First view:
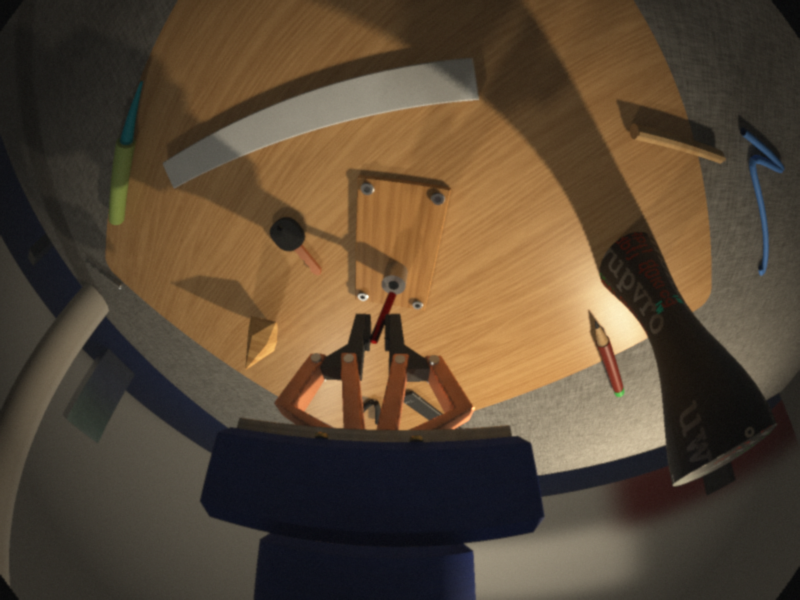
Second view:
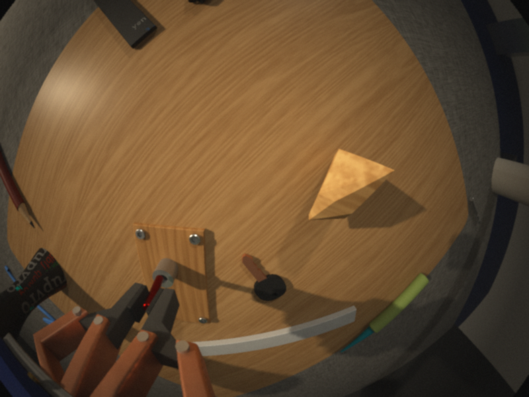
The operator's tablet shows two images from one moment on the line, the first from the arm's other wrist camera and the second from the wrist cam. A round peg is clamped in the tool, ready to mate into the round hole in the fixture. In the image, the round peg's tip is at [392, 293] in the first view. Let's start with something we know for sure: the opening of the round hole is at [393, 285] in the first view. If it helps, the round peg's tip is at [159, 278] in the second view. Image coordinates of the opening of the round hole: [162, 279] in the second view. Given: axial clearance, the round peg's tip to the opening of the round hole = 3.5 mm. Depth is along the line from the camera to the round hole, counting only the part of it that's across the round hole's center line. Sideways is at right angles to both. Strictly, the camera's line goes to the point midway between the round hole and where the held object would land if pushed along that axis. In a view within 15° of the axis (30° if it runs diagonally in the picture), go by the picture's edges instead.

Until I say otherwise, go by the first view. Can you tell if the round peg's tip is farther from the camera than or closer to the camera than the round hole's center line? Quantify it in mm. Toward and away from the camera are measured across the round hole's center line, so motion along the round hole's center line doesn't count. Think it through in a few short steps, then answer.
The first view: tip at [392, 293], round hole at [393, 285]
The second view: tip at [159, 278], round hole at [162, 279]
Let g be the gap along the axis, d the offset away from the first view's camera, and s the offset to the right in the first view
s ≈ 0.5 mm
In the first view it looks 4.7 mm out along the axis: 0.64 g + 0.76 d = 4.7
In the second view it looks 0.5 mm out along the axis: 0.71 g - 0.64 d + 0.3 s = 0.5
Solving: g = 3.4 mm, d = 3.3 mm
Final answer: 3.3 mm farther

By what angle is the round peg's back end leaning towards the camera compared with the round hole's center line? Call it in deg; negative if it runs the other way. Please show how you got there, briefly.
Tip at [392, 293]
30 mm back along its center line: [374, 339]
If it were straight, that would be at [384, 334]
The difference has a component of 9.3 px farther from the camera
At about 1.29 px/mm, that's 9.3 / 1.29 = 7.2 mm
Its back end leans asin(7.2 / 30) = 14° that way, so its tip points closer to the camera
Final answer: -14

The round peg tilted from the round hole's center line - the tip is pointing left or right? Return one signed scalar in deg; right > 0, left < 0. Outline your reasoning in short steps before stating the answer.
Tip at [392, 293]
30 mm back along its center line: [374, 339]
If it were straight, that would be at [384, 334]
The difference has a component of 9.3 px left
At about 2.02 px/mm, that's 9.3 / 2.02 = 4.6 mm
Its back end leans asin(4.6 / 30) = 9° that way, so its tip points right
Final answer: +9
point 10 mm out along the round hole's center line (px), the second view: [157, 289]
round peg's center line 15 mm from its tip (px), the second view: [154, 290]
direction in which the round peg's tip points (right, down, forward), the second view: [-0.30, -0.06, 0.95]
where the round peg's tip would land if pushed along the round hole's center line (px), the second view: [161, 274]
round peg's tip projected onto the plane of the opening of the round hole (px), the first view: [393, 289]

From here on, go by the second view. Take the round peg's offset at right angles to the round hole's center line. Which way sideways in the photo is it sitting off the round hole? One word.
left

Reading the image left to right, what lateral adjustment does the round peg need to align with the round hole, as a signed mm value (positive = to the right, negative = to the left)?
+1.8 mm
